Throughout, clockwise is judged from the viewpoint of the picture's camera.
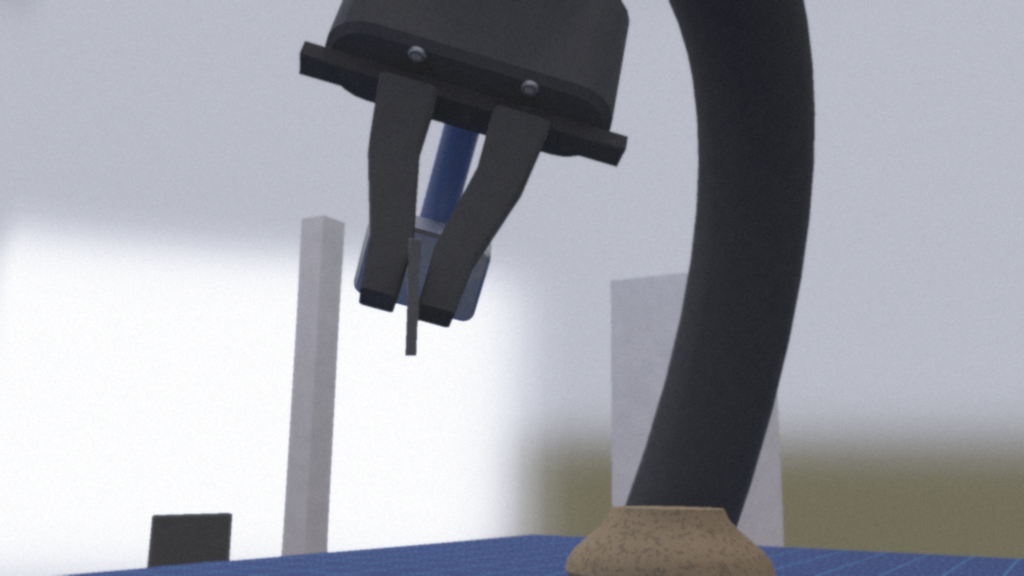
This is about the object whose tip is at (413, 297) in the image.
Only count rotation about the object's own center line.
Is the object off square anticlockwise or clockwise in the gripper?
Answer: anticlockwise
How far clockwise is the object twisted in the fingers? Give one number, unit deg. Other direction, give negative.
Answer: -13
